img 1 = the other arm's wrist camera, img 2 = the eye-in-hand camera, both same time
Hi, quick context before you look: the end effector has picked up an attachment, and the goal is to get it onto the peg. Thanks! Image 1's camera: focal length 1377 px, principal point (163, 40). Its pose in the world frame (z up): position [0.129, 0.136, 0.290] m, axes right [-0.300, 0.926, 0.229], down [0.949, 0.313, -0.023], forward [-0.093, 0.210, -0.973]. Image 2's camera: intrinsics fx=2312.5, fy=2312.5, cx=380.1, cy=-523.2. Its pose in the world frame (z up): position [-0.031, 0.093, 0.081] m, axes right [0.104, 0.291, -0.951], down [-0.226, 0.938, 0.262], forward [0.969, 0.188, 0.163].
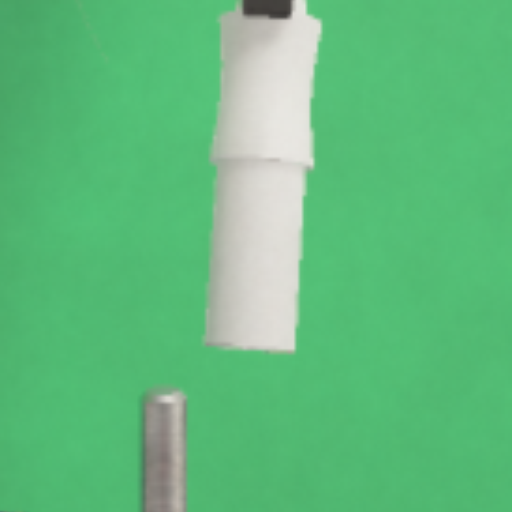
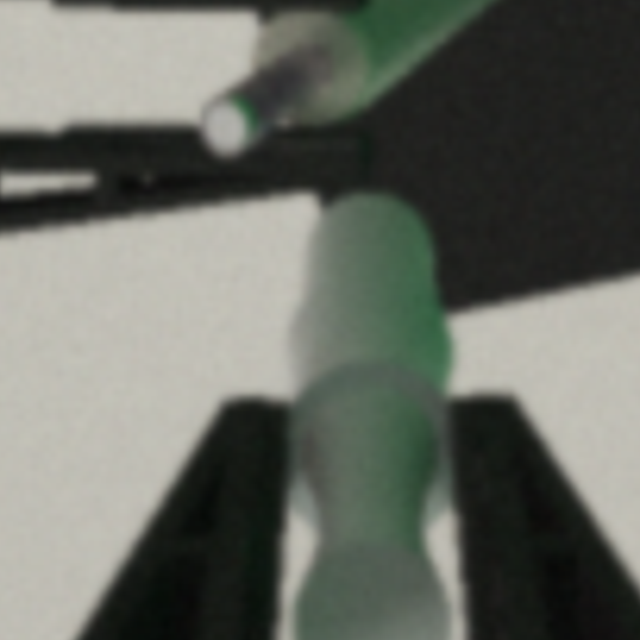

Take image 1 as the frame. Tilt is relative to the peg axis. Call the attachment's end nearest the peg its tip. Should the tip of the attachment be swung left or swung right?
It should be swung right.
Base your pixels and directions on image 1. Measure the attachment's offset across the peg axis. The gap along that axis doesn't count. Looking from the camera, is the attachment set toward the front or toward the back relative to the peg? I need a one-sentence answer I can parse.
It is set toward the back.
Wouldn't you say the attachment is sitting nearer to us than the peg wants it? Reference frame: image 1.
No
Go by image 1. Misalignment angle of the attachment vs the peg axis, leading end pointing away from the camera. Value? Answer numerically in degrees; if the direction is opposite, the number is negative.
-13
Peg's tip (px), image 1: (163, 390)
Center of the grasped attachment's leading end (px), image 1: (249, 349)
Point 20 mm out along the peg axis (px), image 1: (163, 207)
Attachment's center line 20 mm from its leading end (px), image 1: (260, 181)
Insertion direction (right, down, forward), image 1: [0.00, 1.00, 0.01]
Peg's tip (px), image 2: (225, 126)
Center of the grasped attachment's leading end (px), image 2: (368, 255)
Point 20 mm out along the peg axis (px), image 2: (152, 176)
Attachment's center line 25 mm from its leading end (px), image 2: (369, 369)
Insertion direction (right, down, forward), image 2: [0.22, 0.07, 0.97]
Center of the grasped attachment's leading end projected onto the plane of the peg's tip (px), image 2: (371, 251)
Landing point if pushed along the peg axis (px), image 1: (249, 361)
